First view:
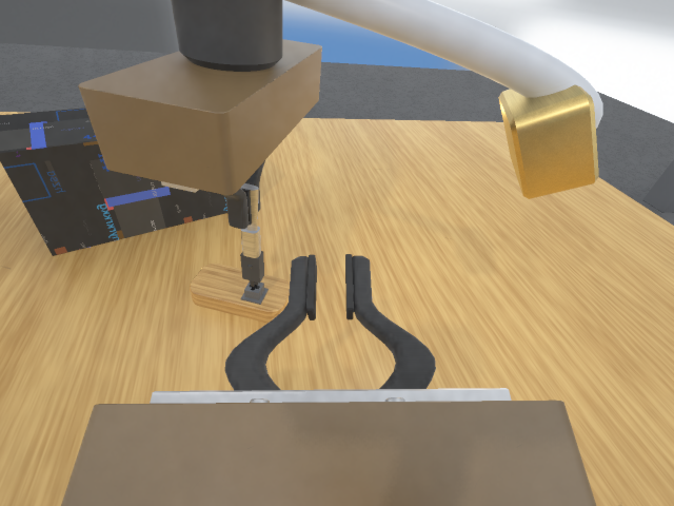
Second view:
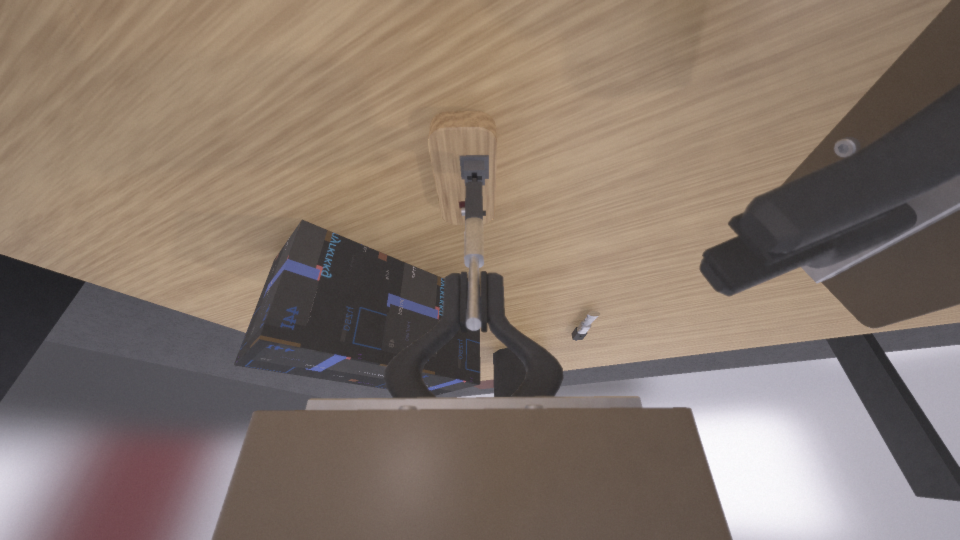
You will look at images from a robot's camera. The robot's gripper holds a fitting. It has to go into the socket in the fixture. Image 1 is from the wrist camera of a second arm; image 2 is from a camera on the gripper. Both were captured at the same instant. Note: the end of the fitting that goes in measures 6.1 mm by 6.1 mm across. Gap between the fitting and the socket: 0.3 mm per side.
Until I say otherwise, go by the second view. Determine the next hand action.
It's lined up and straight, so slide it straight in.
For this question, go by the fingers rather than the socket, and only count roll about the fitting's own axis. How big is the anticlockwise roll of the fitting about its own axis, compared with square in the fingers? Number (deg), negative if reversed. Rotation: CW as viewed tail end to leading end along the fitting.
0
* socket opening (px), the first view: [254, 286]
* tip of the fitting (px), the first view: [254, 283]
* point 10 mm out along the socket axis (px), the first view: [253, 275]
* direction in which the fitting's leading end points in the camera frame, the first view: [-0.10, 0.76, 0.64]
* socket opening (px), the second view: [474, 178]
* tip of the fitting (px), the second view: [474, 182]
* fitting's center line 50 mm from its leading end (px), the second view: [474, 274]
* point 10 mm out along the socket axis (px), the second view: [474, 193]
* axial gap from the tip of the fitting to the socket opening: 3 mm
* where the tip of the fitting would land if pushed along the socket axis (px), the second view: [474, 178]
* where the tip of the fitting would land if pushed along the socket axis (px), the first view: [254, 286]
